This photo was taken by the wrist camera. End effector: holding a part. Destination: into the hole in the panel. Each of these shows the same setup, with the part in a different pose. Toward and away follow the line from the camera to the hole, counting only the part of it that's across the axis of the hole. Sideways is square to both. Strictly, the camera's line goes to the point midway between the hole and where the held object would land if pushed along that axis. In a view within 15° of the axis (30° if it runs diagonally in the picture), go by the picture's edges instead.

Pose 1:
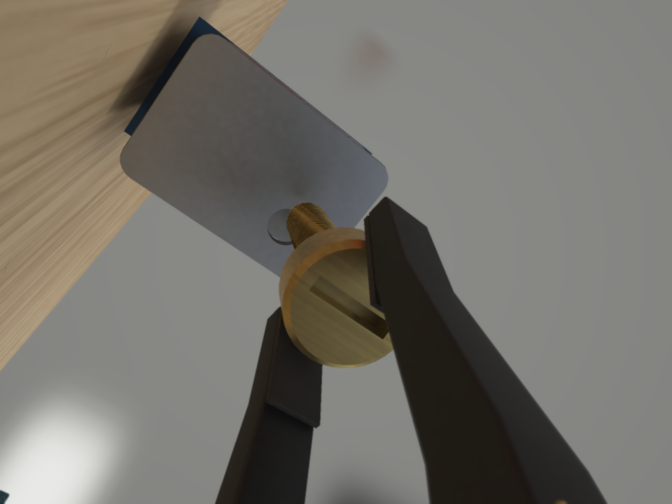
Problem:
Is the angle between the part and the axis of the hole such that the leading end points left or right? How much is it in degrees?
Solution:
left, 3°
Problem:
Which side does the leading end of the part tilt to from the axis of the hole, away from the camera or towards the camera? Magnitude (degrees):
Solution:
away, 4°
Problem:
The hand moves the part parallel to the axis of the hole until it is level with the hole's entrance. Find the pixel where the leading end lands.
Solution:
(302, 205)
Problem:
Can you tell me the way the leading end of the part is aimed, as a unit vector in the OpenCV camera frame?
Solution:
[-0.16, -0.26, 0.95]

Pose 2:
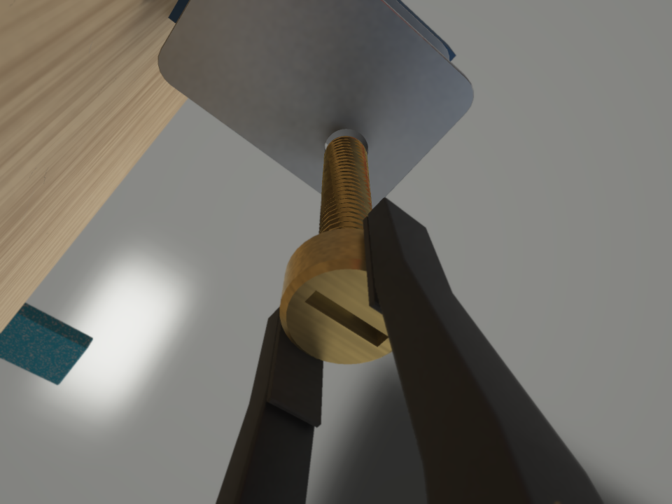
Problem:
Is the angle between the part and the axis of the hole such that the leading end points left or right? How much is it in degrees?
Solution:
left, 1°
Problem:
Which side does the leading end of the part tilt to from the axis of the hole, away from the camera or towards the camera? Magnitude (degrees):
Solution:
0°
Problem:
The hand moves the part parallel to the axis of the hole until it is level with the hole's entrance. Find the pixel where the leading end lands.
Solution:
(345, 150)
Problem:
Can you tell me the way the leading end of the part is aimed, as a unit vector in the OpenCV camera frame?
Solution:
[0.01, -0.54, 0.84]

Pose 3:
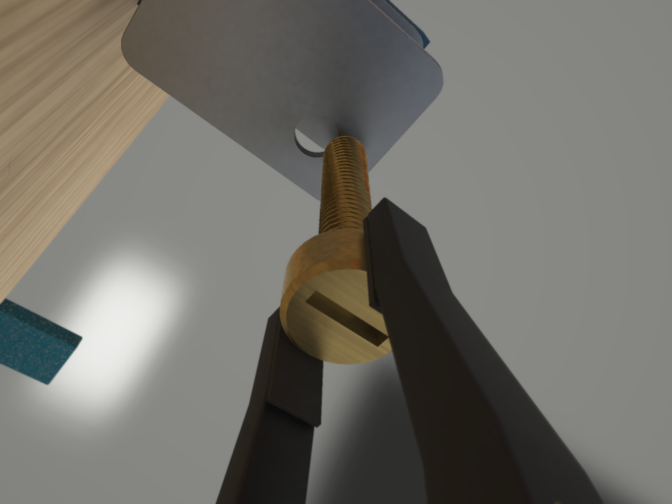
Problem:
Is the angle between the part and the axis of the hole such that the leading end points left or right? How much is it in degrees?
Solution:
0°
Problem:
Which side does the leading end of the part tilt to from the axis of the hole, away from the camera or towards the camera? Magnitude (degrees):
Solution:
0°
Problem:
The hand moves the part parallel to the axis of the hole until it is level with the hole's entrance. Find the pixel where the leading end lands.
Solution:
(344, 150)
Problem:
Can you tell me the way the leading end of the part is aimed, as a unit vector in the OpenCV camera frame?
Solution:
[0.01, -0.54, 0.84]

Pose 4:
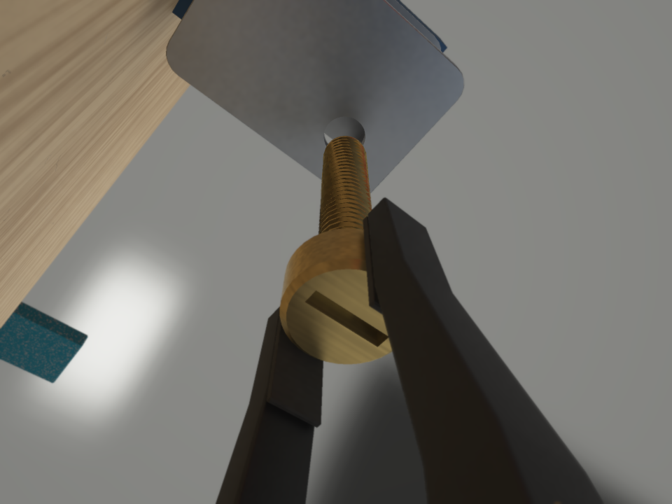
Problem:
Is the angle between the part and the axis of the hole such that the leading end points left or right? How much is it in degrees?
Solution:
0°
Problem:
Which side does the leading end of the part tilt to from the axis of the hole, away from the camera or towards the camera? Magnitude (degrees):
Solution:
0°
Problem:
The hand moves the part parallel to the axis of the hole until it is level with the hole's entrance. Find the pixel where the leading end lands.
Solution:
(344, 136)
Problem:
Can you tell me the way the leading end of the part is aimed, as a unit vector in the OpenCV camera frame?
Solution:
[0.01, -0.54, 0.84]

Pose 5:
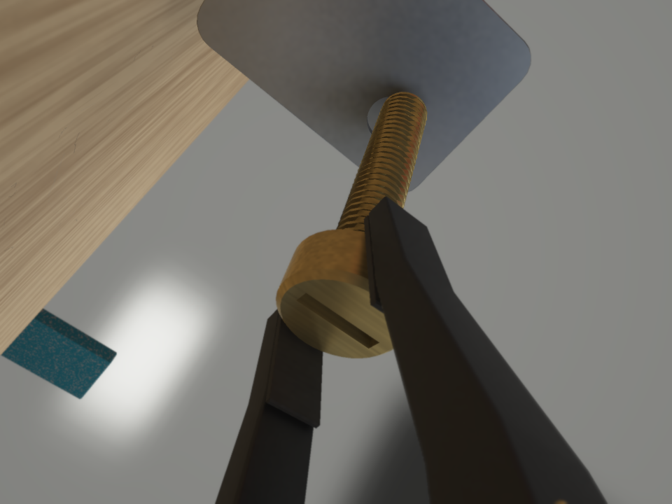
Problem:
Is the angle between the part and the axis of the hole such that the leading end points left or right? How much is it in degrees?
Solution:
right, 12°
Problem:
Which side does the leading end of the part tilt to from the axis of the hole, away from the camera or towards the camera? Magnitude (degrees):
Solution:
towards, 14°
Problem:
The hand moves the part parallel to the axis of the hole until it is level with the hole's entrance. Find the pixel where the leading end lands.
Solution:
(404, 109)
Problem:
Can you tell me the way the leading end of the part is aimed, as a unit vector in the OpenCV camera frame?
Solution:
[0.25, -0.69, 0.68]

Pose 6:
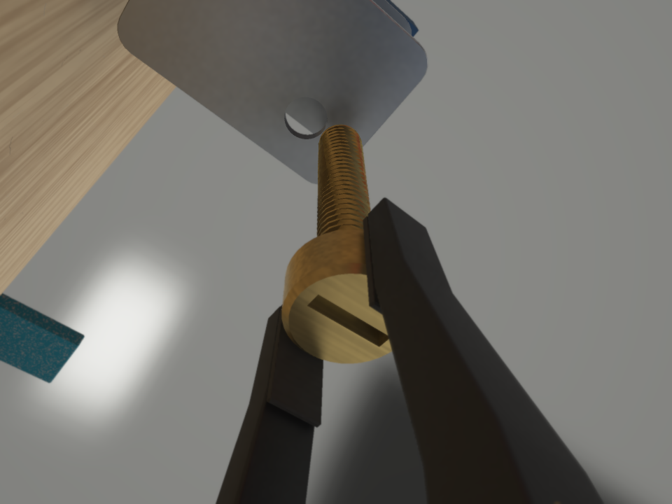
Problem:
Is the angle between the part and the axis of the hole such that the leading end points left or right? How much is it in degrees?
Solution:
left, 2°
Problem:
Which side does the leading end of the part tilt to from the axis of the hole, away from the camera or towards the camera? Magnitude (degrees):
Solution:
towards, 3°
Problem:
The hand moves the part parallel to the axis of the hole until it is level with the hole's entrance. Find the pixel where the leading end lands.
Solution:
(340, 129)
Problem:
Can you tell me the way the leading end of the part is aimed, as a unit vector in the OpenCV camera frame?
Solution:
[-0.02, -0.59, 0.81]

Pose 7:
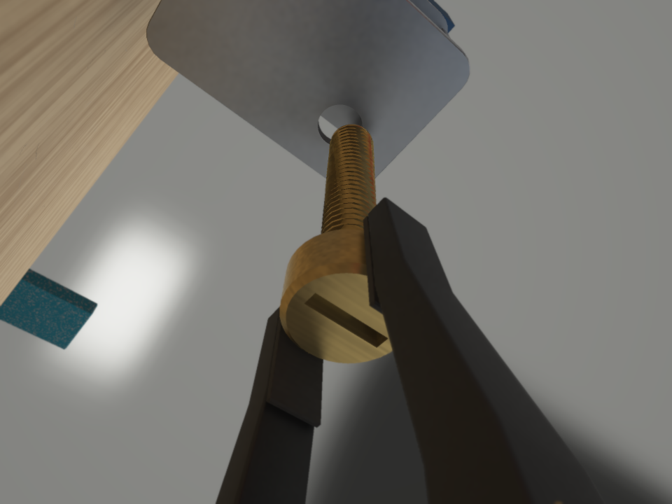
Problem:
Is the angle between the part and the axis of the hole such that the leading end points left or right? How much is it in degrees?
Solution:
0°
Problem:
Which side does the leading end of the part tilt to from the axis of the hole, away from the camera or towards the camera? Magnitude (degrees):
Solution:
0°
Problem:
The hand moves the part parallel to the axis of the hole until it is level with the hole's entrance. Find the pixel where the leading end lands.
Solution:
(351, 135)
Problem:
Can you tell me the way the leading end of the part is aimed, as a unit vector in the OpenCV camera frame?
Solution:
[0.03, -0.59, 0.81]

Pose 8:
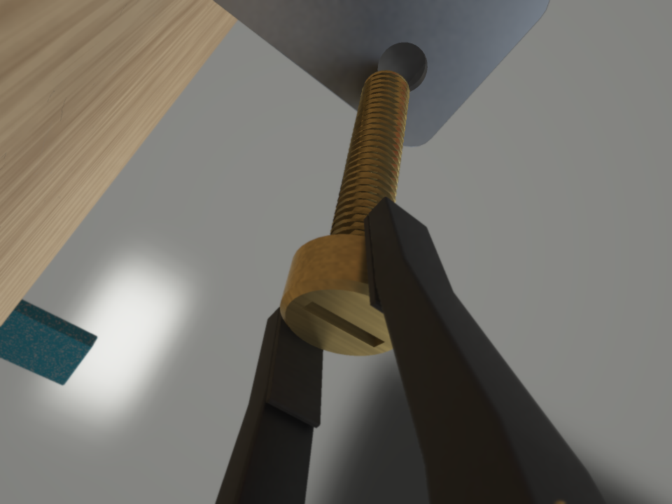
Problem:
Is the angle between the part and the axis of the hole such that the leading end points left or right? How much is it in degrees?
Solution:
right, 15°
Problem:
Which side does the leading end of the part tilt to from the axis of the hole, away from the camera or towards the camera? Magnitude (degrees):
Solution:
towards, 13°
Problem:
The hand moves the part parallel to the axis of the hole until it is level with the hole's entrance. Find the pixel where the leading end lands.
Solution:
(385, 87)
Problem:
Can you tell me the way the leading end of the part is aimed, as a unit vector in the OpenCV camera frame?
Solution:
[0.16, -0.76, 0.63]
